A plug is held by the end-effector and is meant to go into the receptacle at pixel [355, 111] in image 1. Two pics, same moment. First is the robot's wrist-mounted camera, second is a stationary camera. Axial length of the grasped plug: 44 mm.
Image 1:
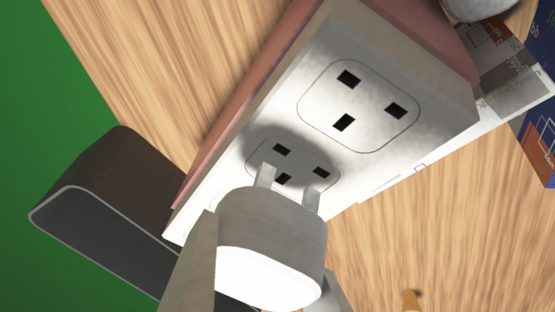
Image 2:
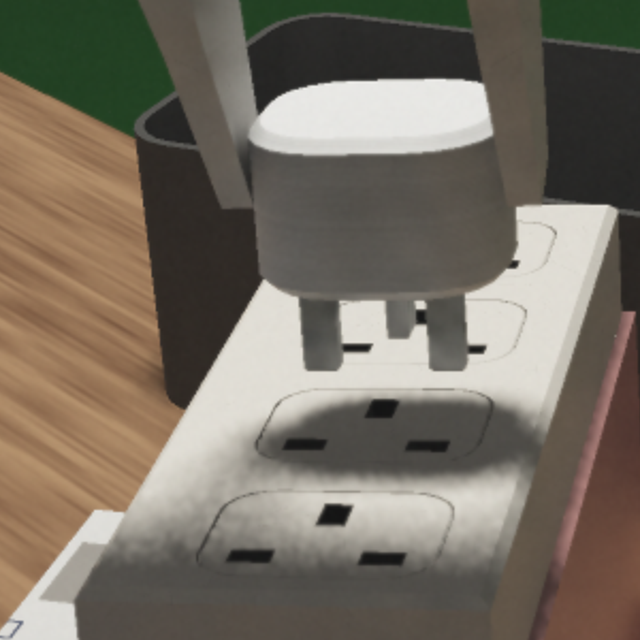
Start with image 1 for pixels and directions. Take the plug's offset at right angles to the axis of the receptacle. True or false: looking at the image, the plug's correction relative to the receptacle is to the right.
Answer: True
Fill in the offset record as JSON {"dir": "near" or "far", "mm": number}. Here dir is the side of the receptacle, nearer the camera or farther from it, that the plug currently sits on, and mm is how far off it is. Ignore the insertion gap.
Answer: {"dir": "far", "mm": 35.5}
